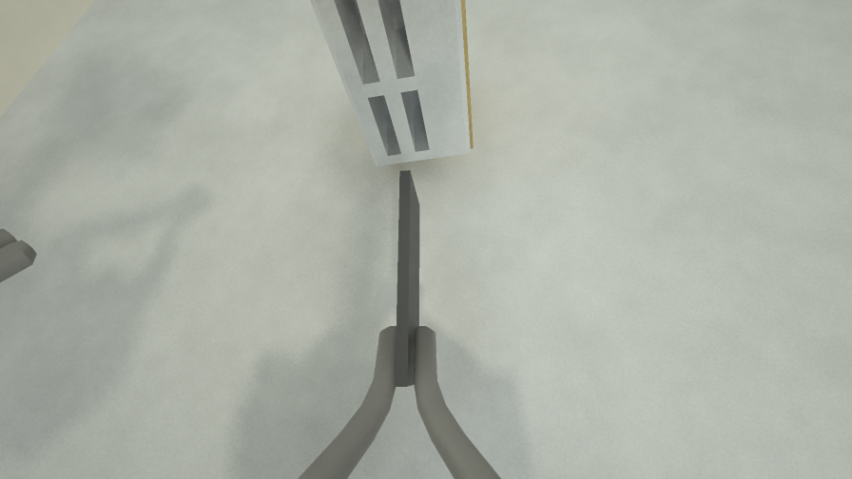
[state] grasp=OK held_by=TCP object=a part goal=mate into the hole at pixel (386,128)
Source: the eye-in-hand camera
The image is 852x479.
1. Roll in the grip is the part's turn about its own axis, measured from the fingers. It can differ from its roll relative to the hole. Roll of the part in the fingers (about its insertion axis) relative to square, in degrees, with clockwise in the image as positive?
-5°
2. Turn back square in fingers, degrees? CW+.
+5°
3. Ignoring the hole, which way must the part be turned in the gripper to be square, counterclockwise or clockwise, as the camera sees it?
It must be turned clockwise in the gripper.
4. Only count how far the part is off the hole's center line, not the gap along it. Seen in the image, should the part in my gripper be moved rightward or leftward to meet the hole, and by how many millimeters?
Leftward, 7 mm
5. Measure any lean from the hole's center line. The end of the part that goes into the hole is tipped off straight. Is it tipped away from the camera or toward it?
toward
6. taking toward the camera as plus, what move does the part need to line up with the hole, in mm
+2 mm
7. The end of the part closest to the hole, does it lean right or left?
It leans right.
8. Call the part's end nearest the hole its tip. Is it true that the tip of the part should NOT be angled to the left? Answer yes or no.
no
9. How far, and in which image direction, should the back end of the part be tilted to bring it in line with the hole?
3° to the right
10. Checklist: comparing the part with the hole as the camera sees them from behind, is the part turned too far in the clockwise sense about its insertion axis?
Yes
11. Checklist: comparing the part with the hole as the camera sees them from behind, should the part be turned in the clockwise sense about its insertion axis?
No
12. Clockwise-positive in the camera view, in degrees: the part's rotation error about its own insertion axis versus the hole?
2°
